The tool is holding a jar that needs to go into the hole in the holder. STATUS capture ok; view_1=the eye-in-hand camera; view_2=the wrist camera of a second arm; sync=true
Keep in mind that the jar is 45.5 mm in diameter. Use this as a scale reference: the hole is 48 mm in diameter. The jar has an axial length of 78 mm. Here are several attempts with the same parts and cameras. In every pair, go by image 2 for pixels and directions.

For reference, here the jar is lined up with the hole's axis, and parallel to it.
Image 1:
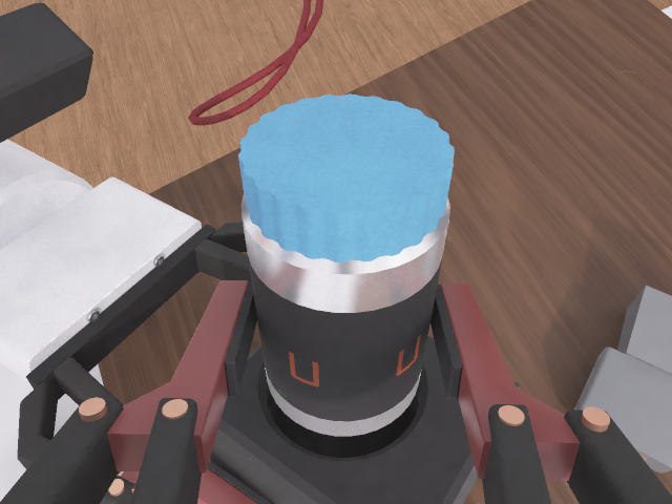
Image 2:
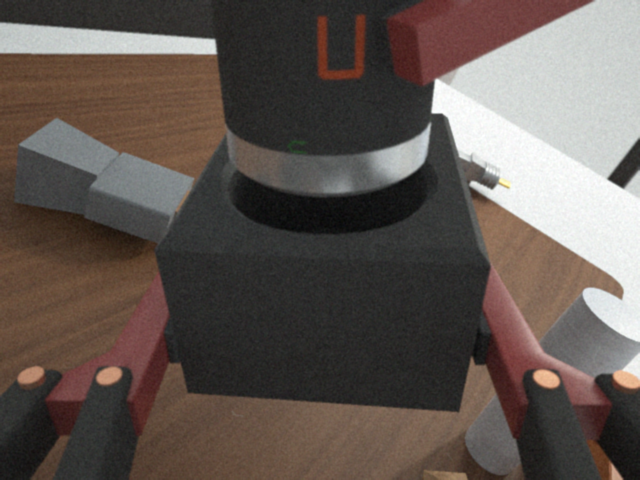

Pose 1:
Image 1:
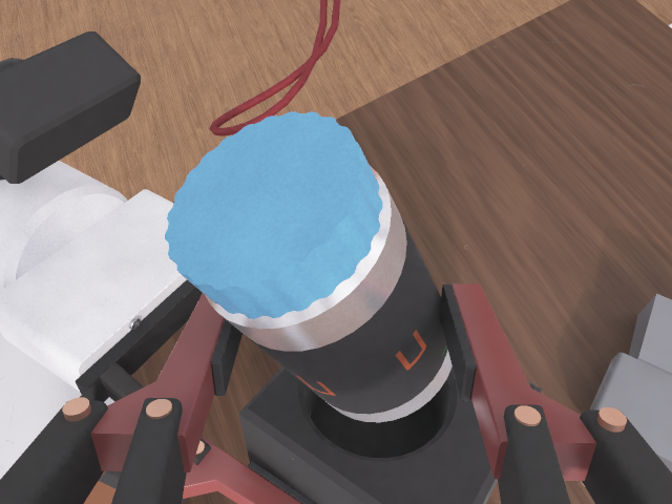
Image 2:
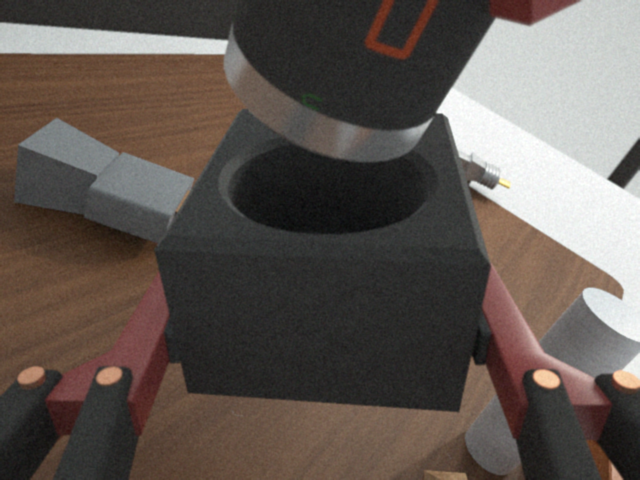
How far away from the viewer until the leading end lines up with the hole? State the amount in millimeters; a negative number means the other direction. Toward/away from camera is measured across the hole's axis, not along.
-1
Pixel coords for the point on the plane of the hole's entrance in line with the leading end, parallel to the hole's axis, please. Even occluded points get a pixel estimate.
(325, 173)

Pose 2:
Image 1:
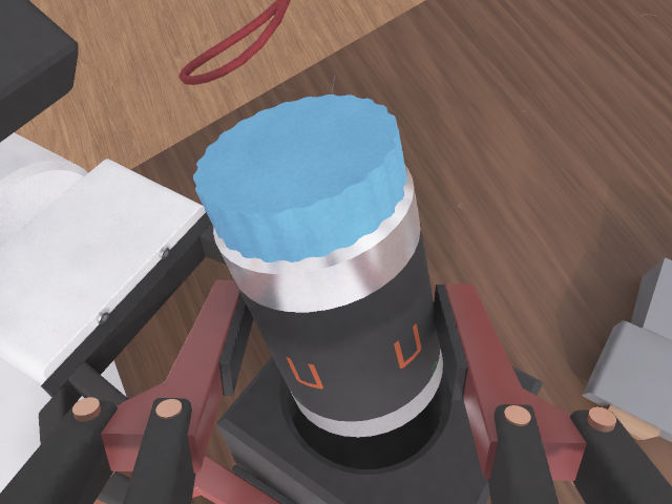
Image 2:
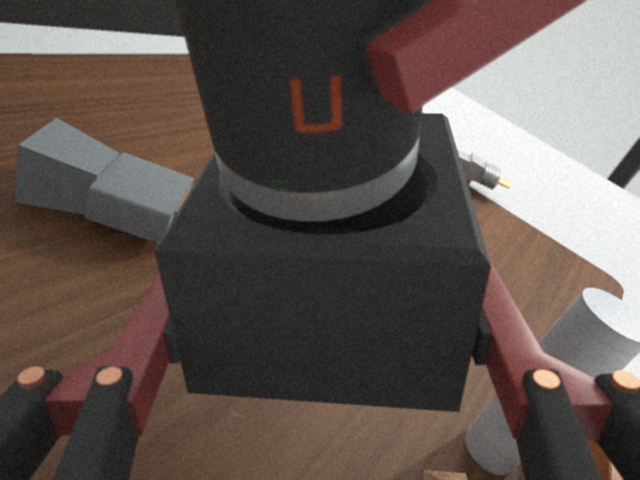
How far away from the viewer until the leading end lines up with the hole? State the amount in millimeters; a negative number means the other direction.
1
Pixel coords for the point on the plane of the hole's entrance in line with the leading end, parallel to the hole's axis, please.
(317, 176)
